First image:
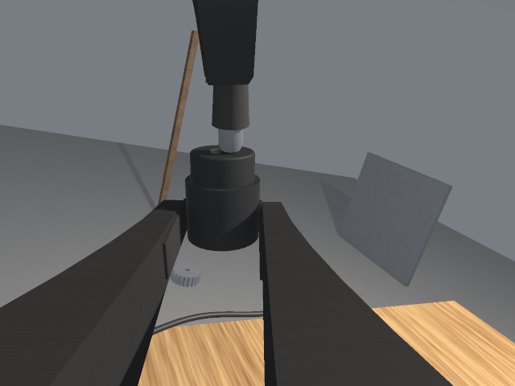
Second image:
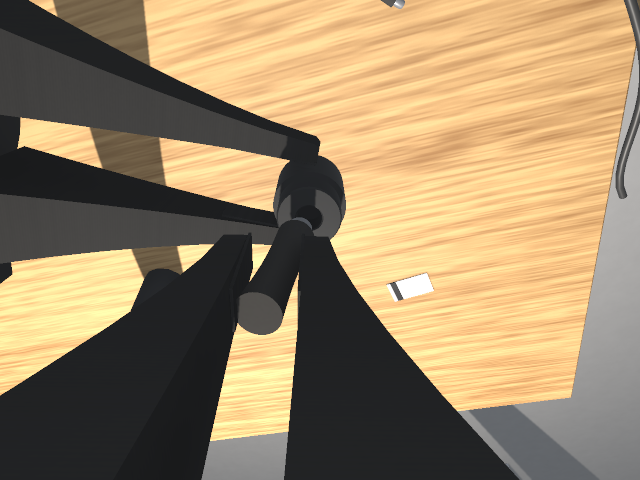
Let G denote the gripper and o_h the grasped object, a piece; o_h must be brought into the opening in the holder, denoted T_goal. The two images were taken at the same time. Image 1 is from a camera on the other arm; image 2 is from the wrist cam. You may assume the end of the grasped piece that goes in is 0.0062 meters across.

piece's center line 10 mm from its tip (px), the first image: [230, 110]
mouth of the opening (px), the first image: [222, 151]
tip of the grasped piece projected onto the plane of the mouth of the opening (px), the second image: [301, 224]
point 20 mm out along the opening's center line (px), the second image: [307, 255]
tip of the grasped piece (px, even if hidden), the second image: [301, 226]
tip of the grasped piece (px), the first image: [230, 149]
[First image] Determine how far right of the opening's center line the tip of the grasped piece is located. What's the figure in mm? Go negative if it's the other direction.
2.0
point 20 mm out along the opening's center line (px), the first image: [221, 70]
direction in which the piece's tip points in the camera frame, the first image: [-0.04, 0.88, 0.48]
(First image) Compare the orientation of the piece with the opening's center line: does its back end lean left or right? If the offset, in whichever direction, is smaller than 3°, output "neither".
neither
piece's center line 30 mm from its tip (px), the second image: [270, 287]
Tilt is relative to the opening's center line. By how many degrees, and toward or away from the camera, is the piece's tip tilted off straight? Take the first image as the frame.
10 degrees, away from the camera.
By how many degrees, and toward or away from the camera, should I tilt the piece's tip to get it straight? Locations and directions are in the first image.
10 degrees, toward the camera.
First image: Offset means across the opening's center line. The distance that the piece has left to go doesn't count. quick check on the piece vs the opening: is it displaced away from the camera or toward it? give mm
toward the camera, 1.8 mm
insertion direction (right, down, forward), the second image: [0.00, -0.45, 0.89]
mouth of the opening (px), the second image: [309, 218]
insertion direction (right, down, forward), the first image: [-0.02, 0.95, 0.33]
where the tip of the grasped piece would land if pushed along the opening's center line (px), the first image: [230, 152]
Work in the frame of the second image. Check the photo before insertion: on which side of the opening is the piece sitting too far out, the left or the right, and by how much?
The left, 1.9 mm
